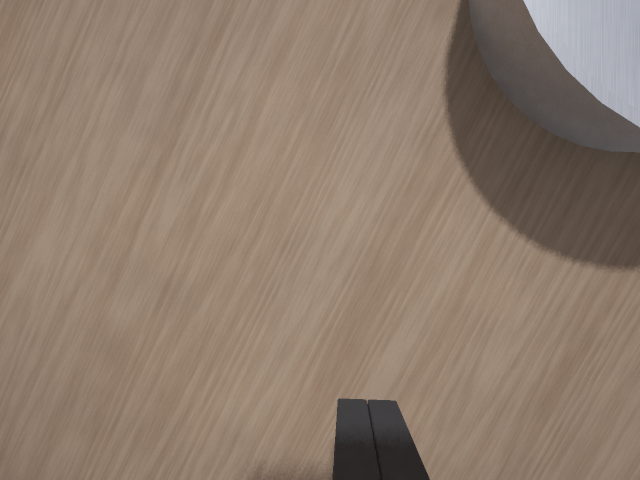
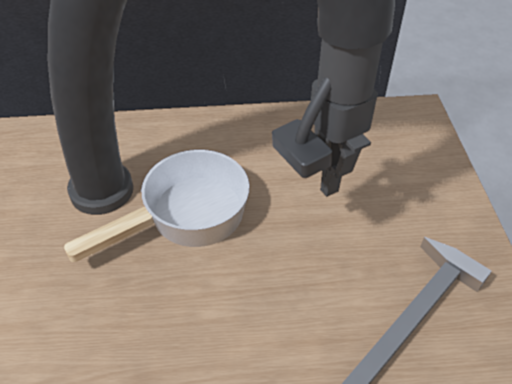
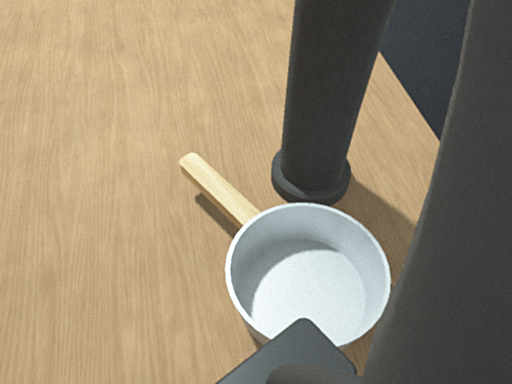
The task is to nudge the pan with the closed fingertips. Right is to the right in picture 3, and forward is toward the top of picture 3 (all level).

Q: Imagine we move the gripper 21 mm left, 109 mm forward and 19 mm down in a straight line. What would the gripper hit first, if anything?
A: The pan
